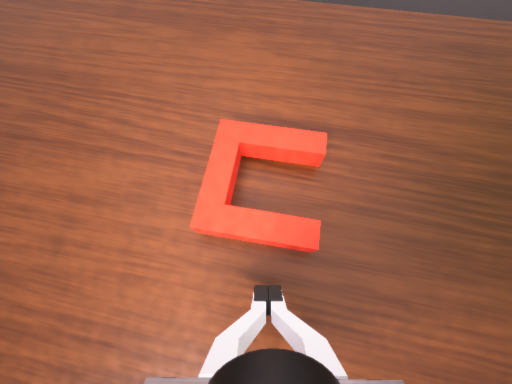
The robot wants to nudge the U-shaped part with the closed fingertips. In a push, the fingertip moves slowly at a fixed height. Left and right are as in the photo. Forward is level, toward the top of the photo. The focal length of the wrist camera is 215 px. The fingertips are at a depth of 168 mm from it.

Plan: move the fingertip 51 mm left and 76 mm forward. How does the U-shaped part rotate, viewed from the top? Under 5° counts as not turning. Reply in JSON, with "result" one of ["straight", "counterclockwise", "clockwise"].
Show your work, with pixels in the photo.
The push goes from (267, 292) to (209, 201).
In the photo, it goes mostly up.
The center of mass is at (253, 180).
The push's line passes left of the center of mass.
Pushing up, left of the center of mass, turns it clockwise.
Answer: {"result": "clockwise"}
